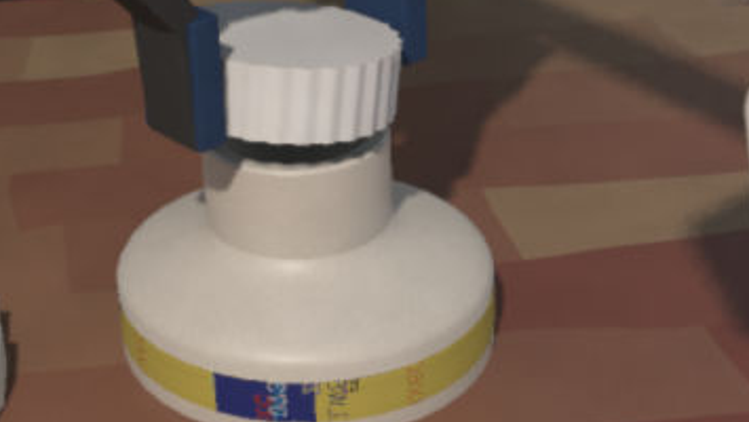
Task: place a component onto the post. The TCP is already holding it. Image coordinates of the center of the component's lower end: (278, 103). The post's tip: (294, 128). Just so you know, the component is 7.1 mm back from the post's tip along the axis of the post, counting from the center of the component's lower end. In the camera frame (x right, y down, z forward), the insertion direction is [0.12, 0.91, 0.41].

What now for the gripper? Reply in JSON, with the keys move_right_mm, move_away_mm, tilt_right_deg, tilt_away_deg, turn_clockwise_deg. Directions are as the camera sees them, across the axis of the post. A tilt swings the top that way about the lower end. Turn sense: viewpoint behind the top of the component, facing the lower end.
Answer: {"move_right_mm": 2.8, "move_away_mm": 2.7, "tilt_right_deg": -7, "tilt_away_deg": -6, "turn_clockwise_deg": 0}
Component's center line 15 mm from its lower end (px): (283, 32)
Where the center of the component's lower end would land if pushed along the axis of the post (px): (280, 134)
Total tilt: 9°
